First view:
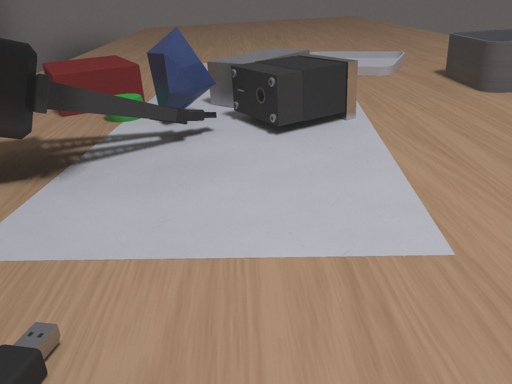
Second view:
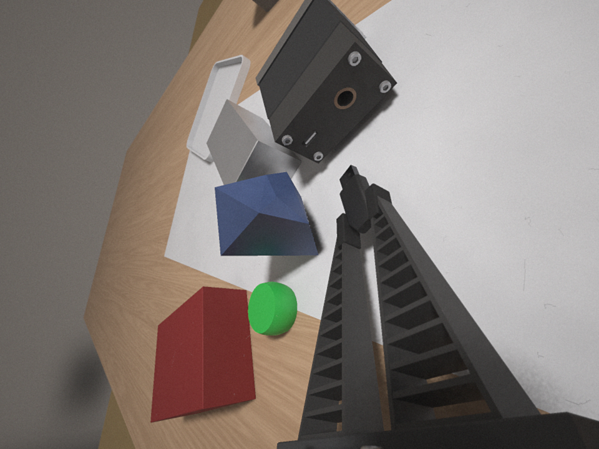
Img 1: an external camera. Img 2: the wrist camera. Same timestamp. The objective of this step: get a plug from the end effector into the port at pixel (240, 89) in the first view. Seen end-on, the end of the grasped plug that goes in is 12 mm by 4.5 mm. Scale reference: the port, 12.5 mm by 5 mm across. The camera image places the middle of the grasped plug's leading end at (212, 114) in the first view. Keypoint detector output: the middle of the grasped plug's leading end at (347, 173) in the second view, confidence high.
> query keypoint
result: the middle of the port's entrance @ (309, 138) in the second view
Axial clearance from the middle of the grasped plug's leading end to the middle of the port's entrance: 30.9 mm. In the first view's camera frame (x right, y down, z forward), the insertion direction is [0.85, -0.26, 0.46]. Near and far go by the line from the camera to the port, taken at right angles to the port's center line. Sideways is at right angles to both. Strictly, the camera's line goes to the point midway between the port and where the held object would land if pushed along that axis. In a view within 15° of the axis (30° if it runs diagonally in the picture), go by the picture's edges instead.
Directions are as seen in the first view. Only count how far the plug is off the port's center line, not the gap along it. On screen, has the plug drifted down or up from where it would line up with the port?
Down
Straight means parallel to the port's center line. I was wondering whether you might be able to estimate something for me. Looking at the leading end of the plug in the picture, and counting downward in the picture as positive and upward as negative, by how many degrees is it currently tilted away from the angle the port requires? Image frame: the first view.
+9.0°
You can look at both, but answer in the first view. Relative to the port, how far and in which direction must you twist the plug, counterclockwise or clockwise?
Twist it 9.3° clockwise.
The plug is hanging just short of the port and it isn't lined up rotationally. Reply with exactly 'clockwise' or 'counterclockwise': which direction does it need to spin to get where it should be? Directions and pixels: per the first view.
clockwise
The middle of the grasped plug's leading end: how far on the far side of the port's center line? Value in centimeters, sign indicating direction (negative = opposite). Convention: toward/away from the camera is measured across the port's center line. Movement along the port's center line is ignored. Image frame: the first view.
-0.3
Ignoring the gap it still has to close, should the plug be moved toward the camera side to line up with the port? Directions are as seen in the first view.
No
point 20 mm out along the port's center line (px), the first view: (219, 93)
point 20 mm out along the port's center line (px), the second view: (317, 160)
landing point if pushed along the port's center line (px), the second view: (333, 140)
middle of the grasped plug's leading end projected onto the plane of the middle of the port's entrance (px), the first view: (245, 108)
